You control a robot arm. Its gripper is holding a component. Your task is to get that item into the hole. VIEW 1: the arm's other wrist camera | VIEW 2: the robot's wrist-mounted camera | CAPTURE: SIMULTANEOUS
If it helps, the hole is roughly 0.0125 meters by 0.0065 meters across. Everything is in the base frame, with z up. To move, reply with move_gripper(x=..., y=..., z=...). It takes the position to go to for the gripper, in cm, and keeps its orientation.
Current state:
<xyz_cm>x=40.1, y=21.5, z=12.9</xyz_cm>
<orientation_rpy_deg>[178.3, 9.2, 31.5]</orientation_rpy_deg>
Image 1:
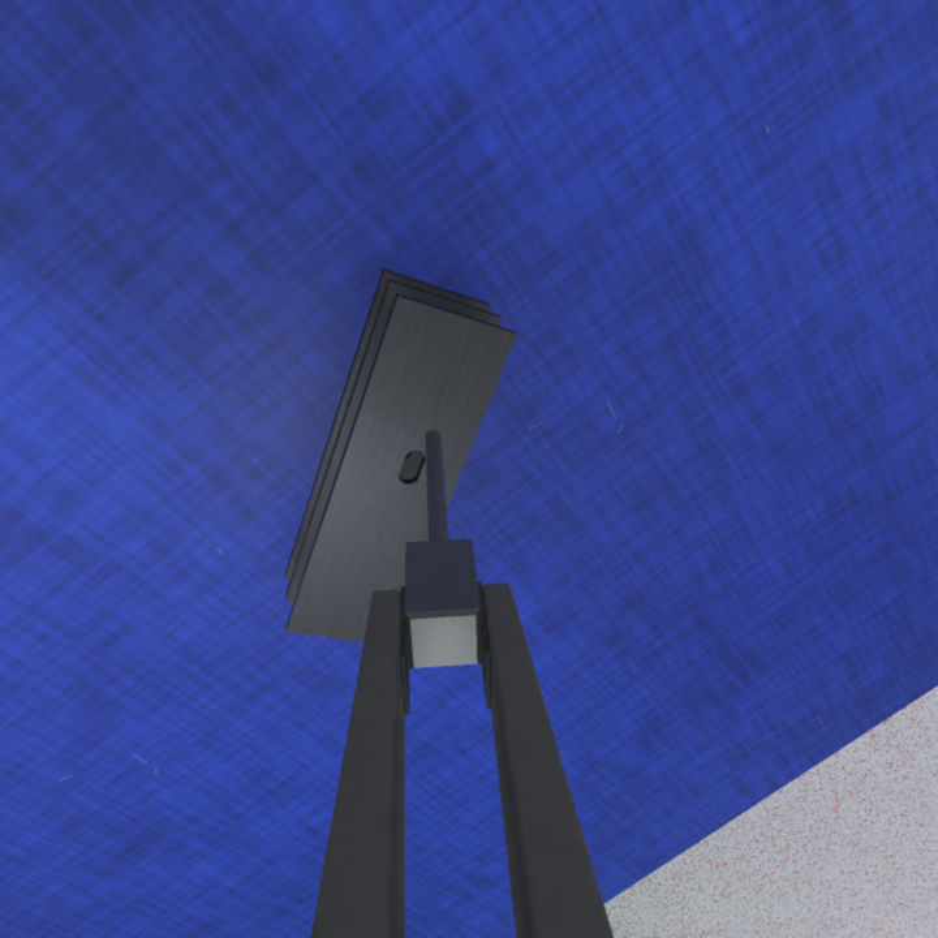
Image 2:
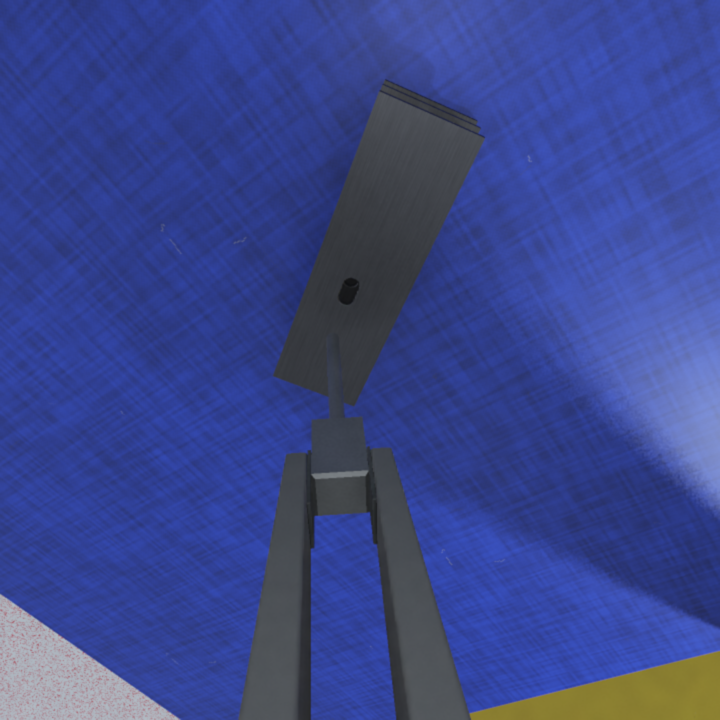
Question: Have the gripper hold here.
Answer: move_gripper(x=40.1, y=21.5, z=12.9)
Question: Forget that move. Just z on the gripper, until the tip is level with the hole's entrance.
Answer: move_gripper(x=40.1, y=21.5, z=11.2)
